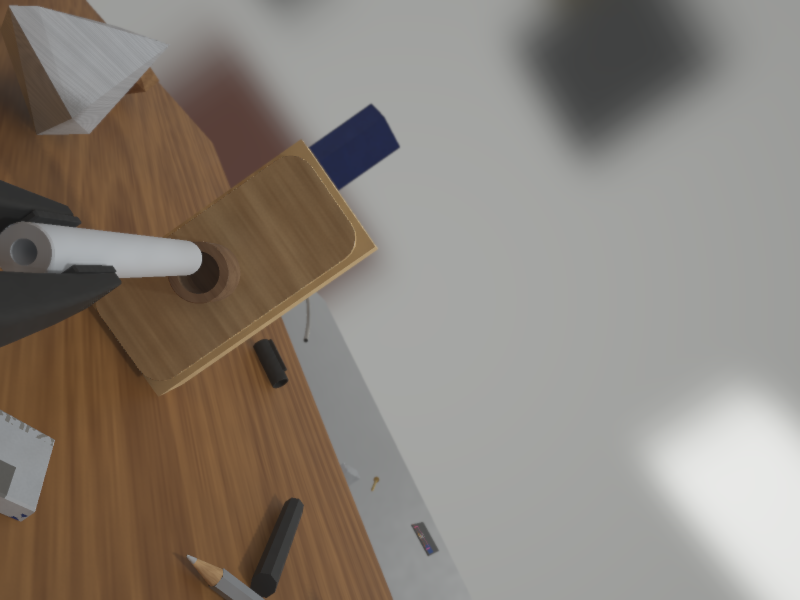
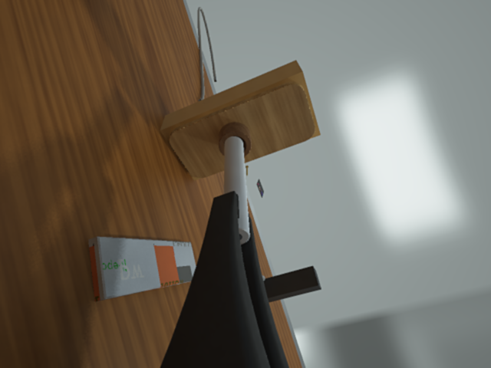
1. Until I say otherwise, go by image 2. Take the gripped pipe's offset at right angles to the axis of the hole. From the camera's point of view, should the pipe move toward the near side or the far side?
Toward the far side.

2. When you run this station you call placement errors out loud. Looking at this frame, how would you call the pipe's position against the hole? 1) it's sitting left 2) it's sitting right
1

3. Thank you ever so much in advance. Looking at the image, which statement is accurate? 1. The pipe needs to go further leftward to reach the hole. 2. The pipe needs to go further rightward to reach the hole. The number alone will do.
2

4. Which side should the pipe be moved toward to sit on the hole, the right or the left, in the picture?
right
